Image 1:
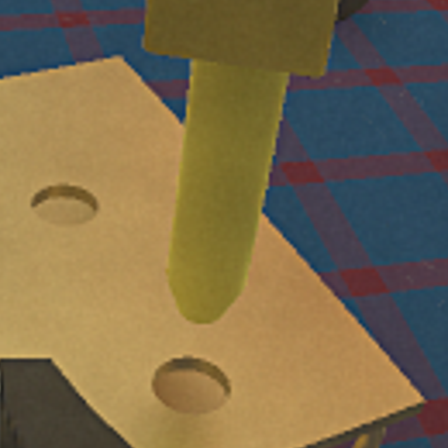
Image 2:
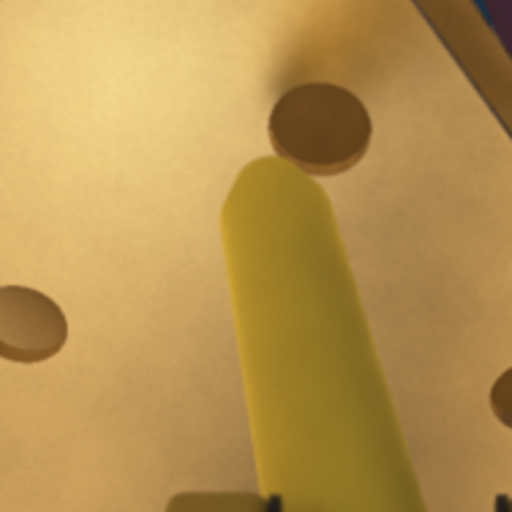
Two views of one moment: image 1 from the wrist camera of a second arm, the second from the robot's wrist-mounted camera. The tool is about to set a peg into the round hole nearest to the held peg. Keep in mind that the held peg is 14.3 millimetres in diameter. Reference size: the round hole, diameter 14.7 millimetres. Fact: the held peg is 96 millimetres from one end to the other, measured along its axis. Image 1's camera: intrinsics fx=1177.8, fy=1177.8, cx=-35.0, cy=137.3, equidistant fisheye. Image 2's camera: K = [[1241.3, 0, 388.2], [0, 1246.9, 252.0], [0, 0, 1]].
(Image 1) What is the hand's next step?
Swing the peg's back end 11° away from the camera, pivoting on its tip. Move the peg 0.9 mm right and 6.0 mm toward the camera. Then slide it straight in.
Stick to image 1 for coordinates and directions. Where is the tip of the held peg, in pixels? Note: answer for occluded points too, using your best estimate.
(201, 303)
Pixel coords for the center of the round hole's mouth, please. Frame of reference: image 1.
(191, 385)
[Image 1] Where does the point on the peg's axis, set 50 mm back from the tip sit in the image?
(235, 101)
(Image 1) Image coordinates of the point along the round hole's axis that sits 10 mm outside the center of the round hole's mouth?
(198, 346)
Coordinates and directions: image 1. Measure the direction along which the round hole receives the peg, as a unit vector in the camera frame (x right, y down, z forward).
[0.00, 0.82, 0.57]
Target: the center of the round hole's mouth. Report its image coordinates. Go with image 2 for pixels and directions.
(320, 130)
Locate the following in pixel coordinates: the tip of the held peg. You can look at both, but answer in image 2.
(269, 187)
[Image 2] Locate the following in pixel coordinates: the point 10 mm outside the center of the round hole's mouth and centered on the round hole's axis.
(316, 163)
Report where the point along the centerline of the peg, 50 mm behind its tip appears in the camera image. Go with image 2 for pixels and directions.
(325, 431)
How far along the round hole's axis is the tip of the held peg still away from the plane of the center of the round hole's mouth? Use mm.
15.0 mm
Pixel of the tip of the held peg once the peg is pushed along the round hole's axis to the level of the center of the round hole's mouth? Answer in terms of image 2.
(277, 135)
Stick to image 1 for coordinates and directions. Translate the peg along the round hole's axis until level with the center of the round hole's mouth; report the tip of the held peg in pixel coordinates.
(190, 362)
